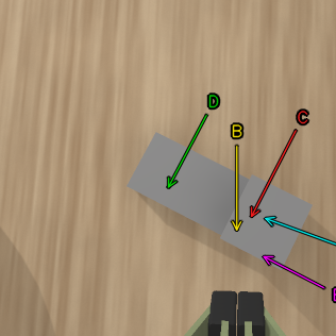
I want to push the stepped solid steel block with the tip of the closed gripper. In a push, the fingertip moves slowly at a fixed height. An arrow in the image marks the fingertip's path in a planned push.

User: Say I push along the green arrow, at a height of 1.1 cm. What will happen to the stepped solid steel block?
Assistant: It slides, and turns counterclockwise by about 30° (seen from above).
